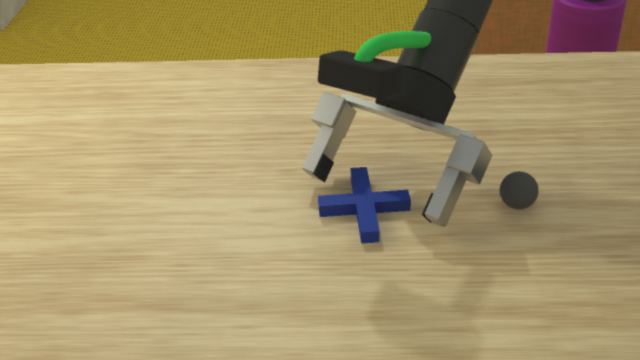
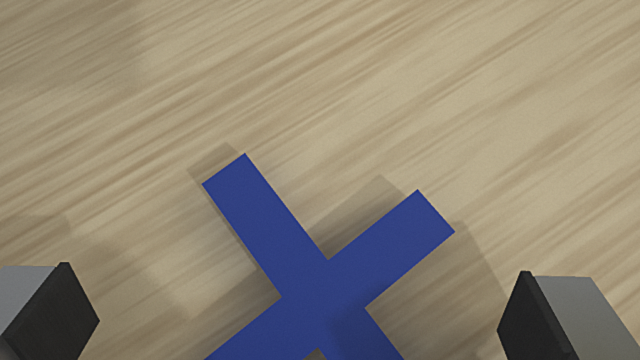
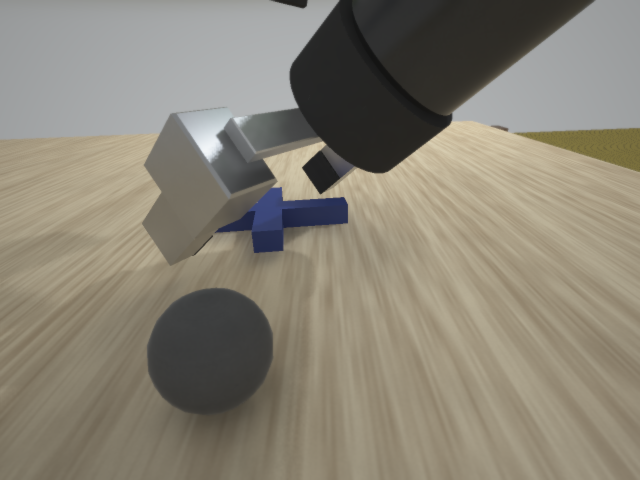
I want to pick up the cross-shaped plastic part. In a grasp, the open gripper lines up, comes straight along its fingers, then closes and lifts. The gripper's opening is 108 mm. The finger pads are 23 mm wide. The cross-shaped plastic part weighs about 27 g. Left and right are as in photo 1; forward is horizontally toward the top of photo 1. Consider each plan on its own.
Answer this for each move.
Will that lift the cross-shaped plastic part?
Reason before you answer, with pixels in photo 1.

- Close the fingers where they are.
Open fingertips: (320, 178) and (425, 218)
Their height above the table: 16 mm
Way in: clear.
The fingers overlap it by 8 mm from their tips.
They meet a corner or a slope.
That's too steep for friction to hold.
Answer: No.

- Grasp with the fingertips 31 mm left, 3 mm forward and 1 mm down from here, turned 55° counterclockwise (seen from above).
Open fingertips: (275, 212) and (391, 183)
Their height above the table: 15 mm
Way in: clear.
The fingers overlap it by 9 mm from their tips.
Width at the pads: 48 mm
Once gripped, the pads press on it about 5° from head-on.
Weight: about 27 g
Center of mass: (364, 203)
The pads can hold that.
Answer: Yes.
